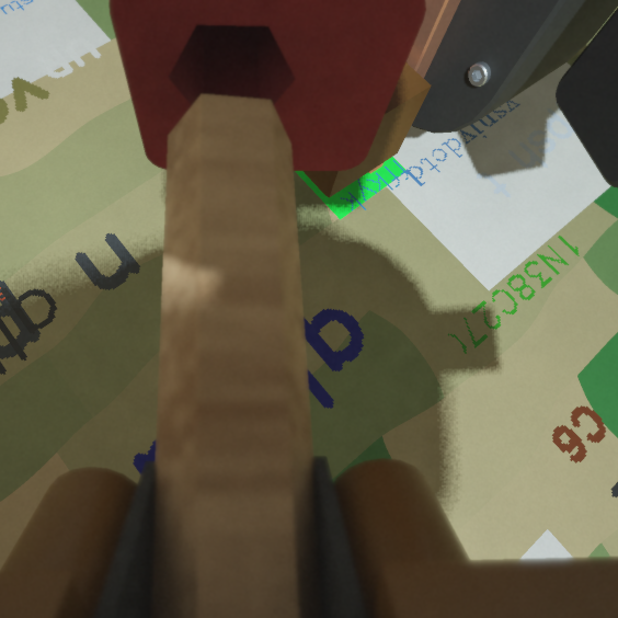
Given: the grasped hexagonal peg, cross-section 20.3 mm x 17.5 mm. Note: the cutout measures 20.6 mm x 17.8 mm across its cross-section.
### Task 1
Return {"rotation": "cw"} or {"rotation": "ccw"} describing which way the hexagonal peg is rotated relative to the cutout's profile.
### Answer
{"rotation": "cw"}
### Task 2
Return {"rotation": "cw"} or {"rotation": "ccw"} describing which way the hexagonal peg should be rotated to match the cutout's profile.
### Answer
{"rotation": "ccw"}
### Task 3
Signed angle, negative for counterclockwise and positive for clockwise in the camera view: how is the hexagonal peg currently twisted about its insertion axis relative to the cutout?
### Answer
5.3°
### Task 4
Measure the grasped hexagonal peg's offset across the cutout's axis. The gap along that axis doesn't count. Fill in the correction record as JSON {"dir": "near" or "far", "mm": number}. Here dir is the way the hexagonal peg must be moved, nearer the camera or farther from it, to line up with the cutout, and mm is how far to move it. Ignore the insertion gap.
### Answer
{"dir": "near", "mm": 4.2}
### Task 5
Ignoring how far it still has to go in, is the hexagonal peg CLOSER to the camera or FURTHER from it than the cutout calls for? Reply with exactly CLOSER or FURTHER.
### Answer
FURTHER
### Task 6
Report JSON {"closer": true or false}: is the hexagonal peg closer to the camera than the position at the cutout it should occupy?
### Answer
{"closer": false}
